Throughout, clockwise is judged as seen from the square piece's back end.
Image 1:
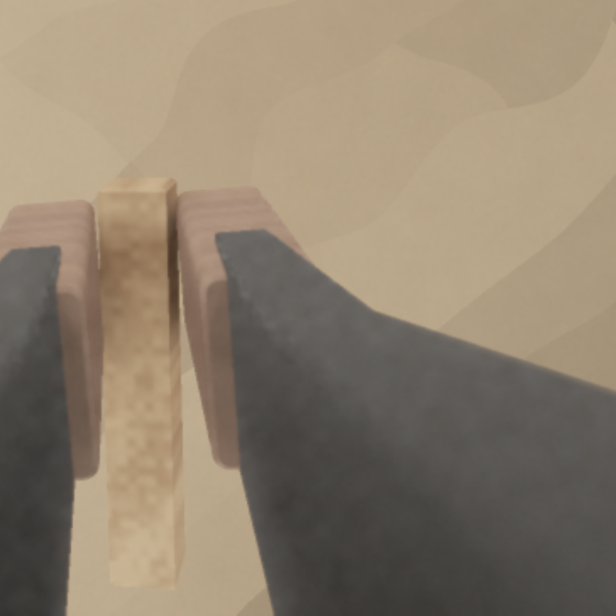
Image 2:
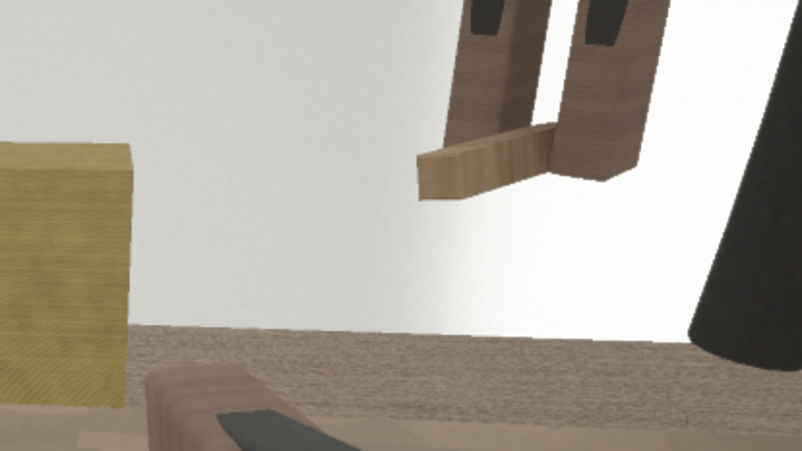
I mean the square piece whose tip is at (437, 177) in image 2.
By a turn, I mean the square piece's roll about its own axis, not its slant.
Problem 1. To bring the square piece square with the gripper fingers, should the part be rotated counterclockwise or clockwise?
counterclockwise
